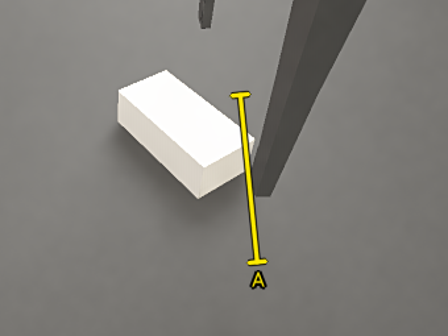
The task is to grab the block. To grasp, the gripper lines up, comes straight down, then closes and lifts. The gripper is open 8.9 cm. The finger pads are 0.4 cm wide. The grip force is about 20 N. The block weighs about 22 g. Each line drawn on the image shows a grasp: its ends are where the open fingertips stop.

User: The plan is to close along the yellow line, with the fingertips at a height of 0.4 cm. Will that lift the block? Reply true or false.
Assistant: false
